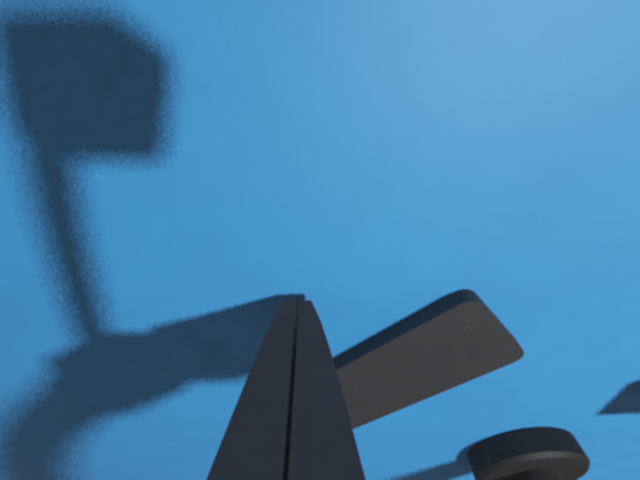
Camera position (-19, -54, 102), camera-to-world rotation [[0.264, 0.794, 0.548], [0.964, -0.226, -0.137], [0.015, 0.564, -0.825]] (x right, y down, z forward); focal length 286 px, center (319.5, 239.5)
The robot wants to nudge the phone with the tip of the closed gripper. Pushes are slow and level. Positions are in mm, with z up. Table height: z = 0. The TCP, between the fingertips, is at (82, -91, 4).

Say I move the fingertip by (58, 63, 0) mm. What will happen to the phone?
It slides, and turns clockwise by about 30° (seen from above).
